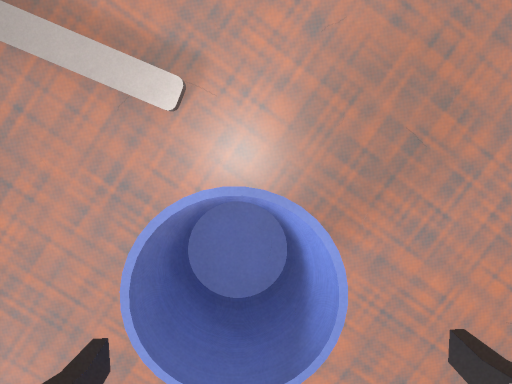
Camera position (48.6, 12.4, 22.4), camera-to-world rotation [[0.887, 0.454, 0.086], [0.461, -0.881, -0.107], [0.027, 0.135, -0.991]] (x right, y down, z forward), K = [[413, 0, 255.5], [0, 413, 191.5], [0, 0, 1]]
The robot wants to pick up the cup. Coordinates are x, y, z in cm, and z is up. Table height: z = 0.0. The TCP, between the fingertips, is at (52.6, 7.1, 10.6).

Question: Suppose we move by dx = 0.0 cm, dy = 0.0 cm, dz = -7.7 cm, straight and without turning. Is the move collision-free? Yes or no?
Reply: No
